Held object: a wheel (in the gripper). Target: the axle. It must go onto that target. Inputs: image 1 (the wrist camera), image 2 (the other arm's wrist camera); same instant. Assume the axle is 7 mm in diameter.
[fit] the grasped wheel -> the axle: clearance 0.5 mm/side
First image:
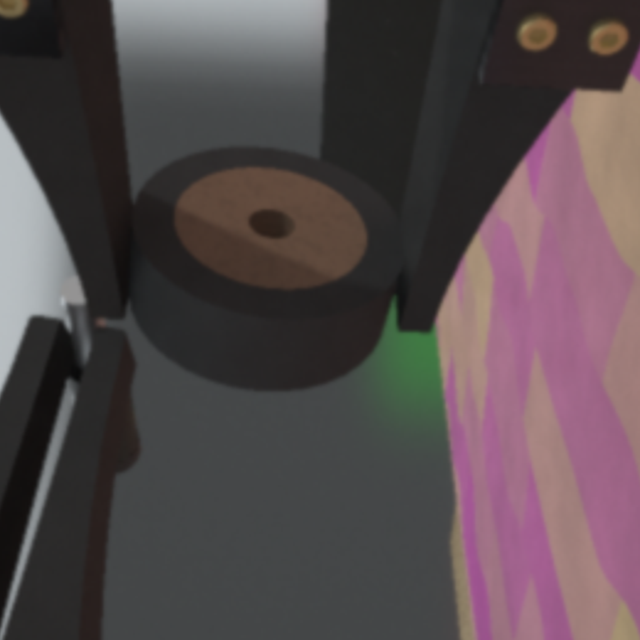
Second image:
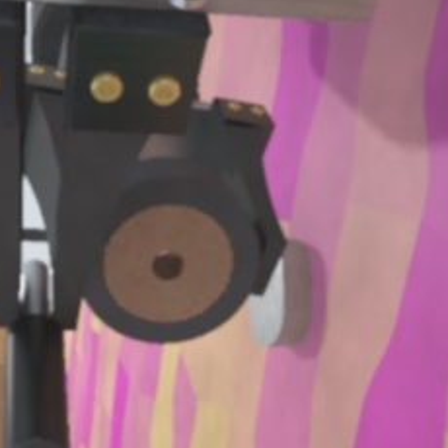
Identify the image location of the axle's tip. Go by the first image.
[79, 289]

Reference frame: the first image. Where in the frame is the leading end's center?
[259, 297]

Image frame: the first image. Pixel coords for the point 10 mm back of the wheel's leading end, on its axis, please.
[266, 255]

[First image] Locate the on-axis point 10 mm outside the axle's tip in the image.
[72, 255]

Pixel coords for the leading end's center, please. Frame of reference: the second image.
[167, 266]

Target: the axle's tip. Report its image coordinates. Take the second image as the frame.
[34, 271]

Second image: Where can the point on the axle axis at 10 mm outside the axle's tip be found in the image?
[34, 248]

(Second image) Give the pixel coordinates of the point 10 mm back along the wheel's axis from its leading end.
[163, 250]

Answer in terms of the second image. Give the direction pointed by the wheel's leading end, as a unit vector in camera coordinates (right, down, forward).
[0.00, 0.45, -0.90]

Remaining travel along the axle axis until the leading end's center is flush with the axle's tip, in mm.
5 mm

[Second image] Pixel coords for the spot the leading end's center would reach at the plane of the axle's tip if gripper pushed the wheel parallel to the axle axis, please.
[170, 277]

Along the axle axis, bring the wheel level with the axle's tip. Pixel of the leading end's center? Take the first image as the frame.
[258, 312]

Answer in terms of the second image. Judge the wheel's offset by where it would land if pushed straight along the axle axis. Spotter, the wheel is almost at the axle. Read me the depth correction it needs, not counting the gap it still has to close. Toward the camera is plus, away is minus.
+8 mm

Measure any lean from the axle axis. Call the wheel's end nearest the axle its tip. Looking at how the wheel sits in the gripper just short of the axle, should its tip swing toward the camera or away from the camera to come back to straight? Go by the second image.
Its tip should swing 12° away from the camera.

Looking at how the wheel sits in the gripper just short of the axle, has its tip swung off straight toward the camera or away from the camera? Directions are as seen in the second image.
Its tip has swung 12° toward the camera.

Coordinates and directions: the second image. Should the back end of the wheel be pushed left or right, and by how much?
Left, 2°

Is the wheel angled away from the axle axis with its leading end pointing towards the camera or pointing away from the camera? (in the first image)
towards

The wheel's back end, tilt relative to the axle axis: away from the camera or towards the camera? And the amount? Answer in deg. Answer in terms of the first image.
9° away
